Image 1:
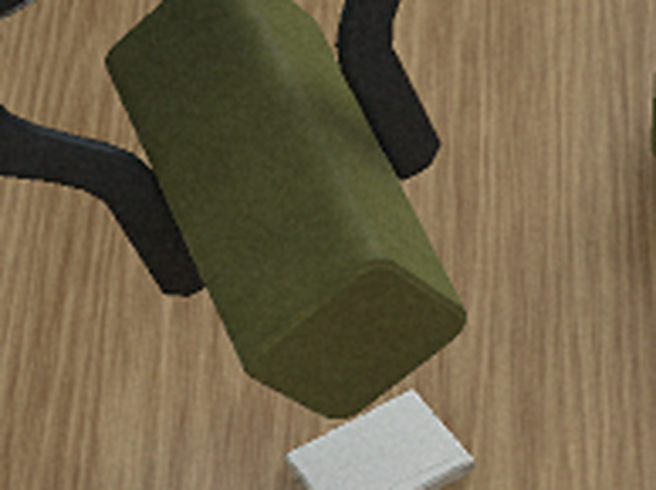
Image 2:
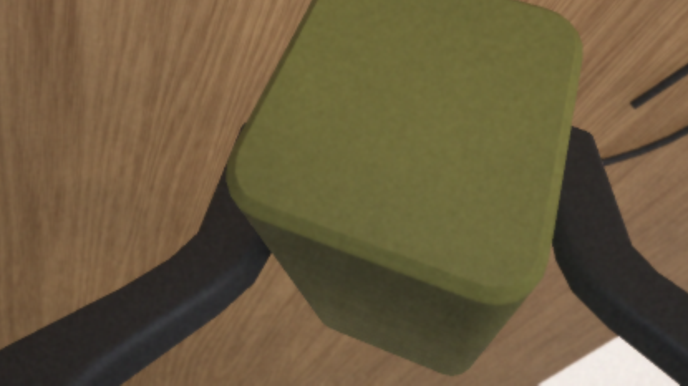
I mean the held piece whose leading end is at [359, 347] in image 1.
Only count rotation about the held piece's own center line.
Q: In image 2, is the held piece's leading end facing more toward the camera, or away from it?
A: away
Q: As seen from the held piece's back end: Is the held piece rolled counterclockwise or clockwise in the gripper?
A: clockwise
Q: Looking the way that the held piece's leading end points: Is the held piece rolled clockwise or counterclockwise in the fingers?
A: clockwise
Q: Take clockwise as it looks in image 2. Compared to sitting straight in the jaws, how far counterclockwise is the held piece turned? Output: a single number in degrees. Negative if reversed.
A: -17
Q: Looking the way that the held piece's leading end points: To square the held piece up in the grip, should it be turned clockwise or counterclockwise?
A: counterclockwise
